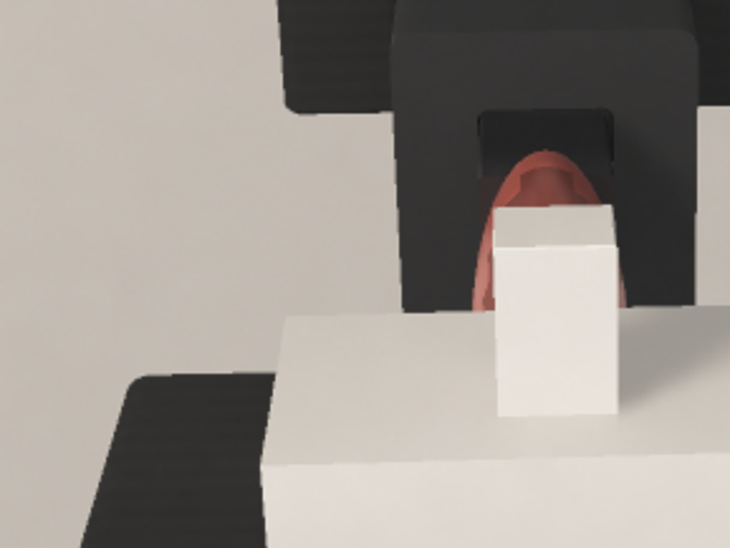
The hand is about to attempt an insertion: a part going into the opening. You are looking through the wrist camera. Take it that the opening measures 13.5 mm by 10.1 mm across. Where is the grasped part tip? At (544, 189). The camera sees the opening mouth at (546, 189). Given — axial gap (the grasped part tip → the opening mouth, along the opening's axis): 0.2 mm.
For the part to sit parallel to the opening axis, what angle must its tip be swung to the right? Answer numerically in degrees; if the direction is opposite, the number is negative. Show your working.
Tip at (544, 189)
30 mm back along its center line: (552, 401)
If it were straight, that would be at (549, 401)
The difference has a component of 3.0 px to the right
At about 15.69 px/mm, that's 3.0 / 15.69 = 0.2 mm
Its tail end leans asin(0.2 / 30) = 0° that way
Answer: 0
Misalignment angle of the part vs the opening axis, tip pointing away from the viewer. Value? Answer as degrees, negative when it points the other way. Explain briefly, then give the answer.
If it were straight, the part would be seen about 27° from end-on
It's seen about 27° from end-on
Its tail end leans 27 - 27 = 0°
Answer: 0
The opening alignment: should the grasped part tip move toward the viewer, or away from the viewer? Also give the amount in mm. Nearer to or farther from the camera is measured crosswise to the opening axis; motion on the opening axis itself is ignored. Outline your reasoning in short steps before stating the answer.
Tip at (544, 189), opening at (546, 189)
Gap along the axis ≈ 0.2 mm
Pushed straight in, it lands at (544, 187)
Its miss has a component of 1.8 px toward the viewer
Scale that way ≈ 11.81 px/mm
Offset = 1.8 / 11.81 = 0.2 mm
Answer: away, 0.2 mm
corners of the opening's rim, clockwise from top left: (477, 110), (613, 107), (614, 266), (482, 269)
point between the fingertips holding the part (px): (558, 462)
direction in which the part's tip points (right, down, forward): [-0.04, -0.43, 0.90]
